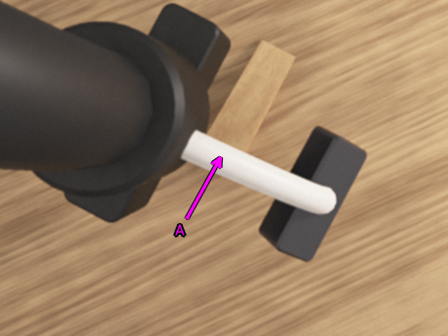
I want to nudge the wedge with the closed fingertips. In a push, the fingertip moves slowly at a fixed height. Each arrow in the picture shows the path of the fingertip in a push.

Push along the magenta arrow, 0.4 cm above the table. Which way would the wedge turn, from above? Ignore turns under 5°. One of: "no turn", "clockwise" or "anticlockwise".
no turn
